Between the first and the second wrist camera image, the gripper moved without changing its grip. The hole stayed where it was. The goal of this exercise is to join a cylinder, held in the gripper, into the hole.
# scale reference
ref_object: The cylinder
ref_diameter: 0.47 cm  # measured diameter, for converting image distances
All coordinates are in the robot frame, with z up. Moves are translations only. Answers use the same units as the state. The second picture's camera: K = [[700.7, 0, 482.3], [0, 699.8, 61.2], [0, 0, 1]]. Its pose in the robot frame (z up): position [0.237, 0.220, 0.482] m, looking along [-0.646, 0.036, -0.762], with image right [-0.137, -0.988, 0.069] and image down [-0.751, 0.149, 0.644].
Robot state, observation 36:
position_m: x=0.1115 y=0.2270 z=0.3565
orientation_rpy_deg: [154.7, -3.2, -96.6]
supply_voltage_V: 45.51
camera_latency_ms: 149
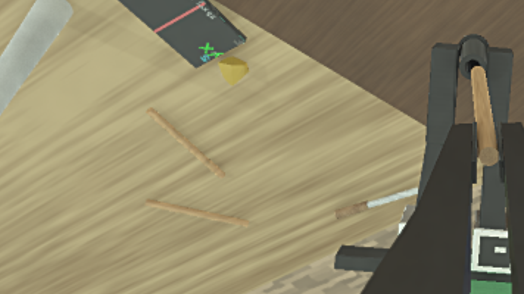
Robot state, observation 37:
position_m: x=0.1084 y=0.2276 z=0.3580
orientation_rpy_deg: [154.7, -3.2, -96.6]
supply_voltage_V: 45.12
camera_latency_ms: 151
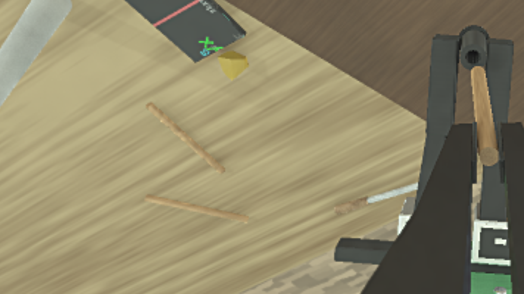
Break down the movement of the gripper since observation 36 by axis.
x=-0.0031 y=0.0006 z=0.0015
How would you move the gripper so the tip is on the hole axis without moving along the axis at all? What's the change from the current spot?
x=0.0002 y=0.0018 z=-0.0001
